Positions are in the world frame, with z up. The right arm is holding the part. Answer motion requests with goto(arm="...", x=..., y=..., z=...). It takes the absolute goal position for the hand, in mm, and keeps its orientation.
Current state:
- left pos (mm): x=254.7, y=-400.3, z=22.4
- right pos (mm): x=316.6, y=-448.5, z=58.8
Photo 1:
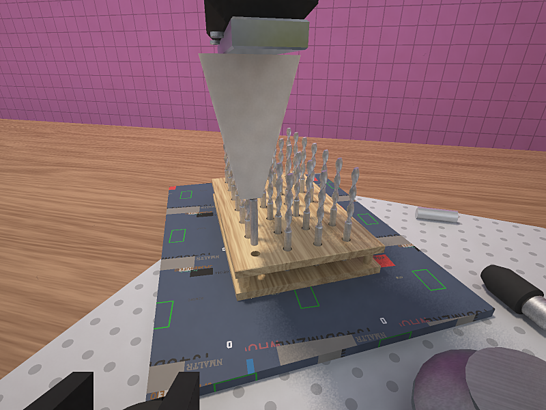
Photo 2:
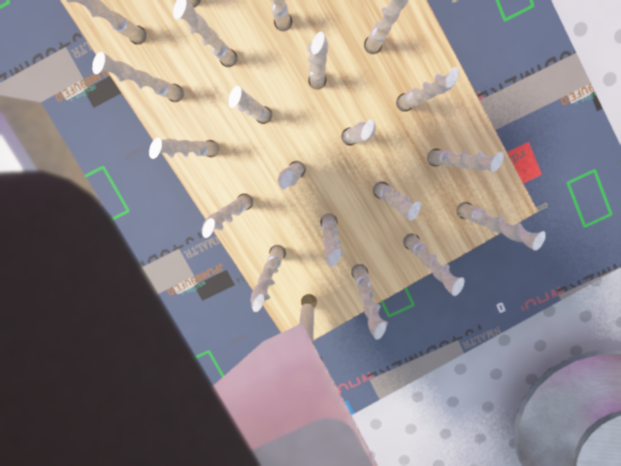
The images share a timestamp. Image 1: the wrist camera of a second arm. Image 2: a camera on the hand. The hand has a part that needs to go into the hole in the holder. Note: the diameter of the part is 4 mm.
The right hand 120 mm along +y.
goto(arm="right", x=316.6, y=-328.5, z=58.8)
